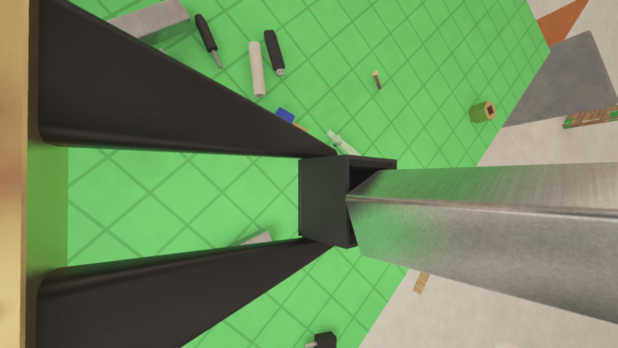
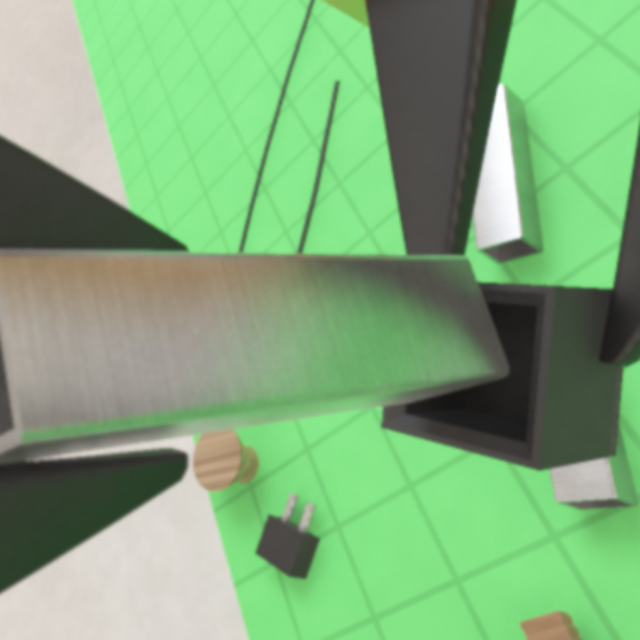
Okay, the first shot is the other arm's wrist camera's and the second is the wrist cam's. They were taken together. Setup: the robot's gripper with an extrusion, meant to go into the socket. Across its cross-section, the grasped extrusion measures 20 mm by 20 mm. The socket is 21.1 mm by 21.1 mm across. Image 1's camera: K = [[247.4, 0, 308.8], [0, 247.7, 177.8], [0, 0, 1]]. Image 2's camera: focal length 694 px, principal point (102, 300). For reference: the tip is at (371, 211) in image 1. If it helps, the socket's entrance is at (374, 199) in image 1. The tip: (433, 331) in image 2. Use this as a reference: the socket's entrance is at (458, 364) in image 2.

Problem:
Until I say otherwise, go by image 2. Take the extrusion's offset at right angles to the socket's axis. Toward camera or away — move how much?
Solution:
2 mm toward the camera.

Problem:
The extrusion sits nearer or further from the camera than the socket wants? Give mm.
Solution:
Further, 2 mm.

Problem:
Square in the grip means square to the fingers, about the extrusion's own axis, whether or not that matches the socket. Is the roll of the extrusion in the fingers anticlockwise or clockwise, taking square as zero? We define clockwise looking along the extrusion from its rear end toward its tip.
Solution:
Anticlockwise

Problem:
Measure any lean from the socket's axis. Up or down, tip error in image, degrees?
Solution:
Up 2°

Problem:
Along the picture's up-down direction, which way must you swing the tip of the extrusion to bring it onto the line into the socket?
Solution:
Downward

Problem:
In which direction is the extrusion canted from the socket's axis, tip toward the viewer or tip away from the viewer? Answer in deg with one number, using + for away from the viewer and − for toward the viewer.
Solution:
0

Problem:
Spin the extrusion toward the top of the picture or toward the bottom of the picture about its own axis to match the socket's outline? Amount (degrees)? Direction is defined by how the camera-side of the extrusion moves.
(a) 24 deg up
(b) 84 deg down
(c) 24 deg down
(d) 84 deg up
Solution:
c
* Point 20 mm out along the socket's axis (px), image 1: (438, 203)
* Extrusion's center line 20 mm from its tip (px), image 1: (441, 218)
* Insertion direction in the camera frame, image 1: [-0.65, 0.01, 0.76]
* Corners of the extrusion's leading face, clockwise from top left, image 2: (368, 296), (466, 252), (512, 375), (402, 404)
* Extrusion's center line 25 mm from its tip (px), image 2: (326, 339)
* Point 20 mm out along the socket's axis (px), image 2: (377, 368)
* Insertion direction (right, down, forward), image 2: [0.86, 0.02, 0.50]
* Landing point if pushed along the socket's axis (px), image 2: (442, 331)
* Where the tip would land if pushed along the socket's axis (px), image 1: (365, 210)
